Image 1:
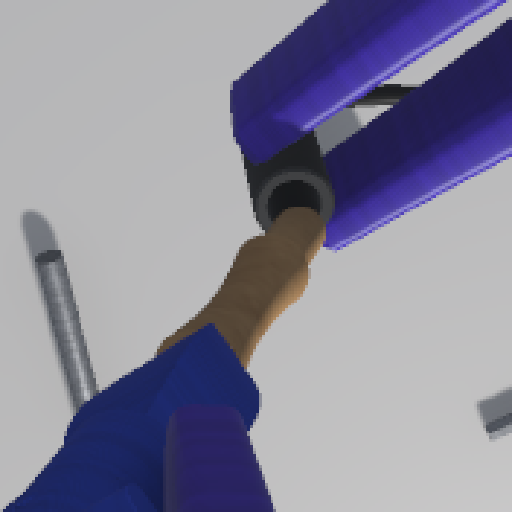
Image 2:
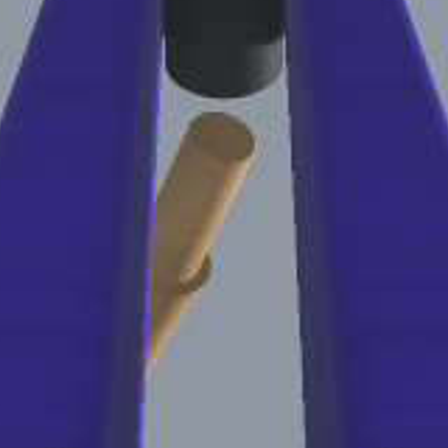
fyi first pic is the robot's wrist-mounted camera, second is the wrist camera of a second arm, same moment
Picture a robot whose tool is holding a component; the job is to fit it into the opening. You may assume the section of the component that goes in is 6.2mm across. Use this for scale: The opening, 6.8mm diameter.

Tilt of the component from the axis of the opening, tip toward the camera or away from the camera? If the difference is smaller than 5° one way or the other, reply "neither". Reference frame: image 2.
Toward
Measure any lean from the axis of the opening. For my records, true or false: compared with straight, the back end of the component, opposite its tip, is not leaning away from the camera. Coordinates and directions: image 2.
False
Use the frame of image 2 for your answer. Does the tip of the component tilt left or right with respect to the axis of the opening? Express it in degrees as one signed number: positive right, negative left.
18
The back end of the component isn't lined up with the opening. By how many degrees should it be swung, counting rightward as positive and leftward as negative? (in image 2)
+18°
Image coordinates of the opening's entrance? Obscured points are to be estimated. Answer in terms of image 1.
x=294, y=205
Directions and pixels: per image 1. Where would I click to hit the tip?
x=300, y=230
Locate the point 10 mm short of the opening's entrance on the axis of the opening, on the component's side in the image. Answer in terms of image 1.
x=303, y=241
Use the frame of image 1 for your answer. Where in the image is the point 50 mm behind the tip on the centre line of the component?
x=194, y=376
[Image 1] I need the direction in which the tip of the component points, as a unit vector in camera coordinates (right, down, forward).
[0.33, -0.37, 0.87]
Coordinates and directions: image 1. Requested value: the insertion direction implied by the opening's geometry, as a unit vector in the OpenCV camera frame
[0.01, -0.54, 0.84]
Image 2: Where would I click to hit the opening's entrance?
x=223, y=67
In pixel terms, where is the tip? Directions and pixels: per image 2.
x=223, y=136
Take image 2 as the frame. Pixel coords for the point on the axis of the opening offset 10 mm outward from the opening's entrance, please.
x=223, y=162
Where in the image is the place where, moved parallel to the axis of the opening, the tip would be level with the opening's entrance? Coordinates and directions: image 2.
x=223, y=67
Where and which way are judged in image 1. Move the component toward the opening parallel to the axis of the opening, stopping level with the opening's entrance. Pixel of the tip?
x=294, y=205
